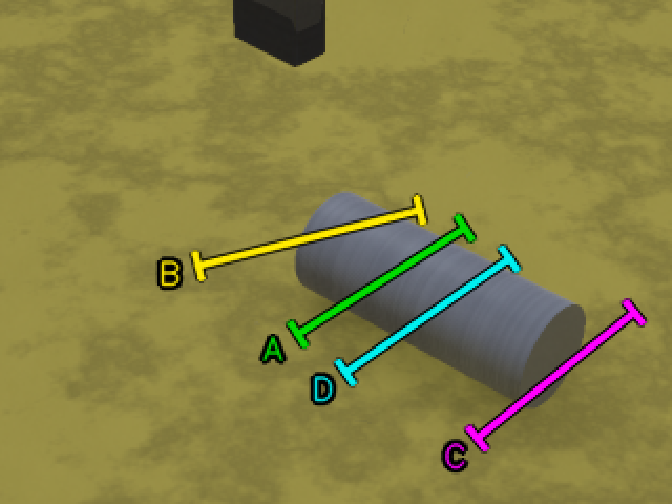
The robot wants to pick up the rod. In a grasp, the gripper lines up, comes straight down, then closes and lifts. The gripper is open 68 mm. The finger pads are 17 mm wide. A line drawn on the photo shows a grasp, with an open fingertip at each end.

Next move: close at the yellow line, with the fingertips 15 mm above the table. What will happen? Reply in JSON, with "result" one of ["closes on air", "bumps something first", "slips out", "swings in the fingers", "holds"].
{"result": "slips out"}
